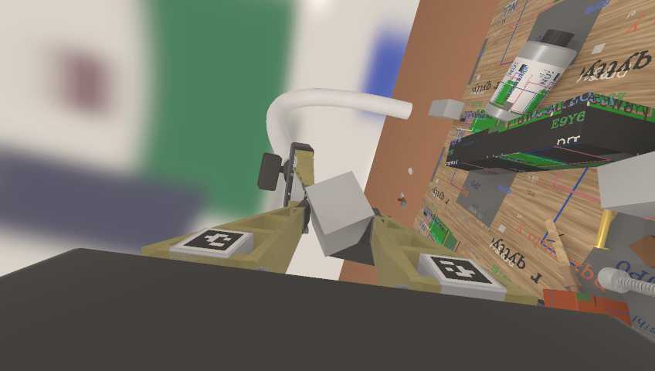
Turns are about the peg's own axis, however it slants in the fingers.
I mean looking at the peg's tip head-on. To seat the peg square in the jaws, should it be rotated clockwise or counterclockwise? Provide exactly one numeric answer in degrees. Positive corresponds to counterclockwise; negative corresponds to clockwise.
29.6

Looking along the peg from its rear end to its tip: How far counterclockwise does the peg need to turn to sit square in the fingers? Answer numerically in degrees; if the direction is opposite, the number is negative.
-29.6

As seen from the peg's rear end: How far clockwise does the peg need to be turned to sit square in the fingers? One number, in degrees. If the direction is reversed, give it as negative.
29.6

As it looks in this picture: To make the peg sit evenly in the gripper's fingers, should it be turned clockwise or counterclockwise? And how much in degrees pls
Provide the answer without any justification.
29.6° clockwise
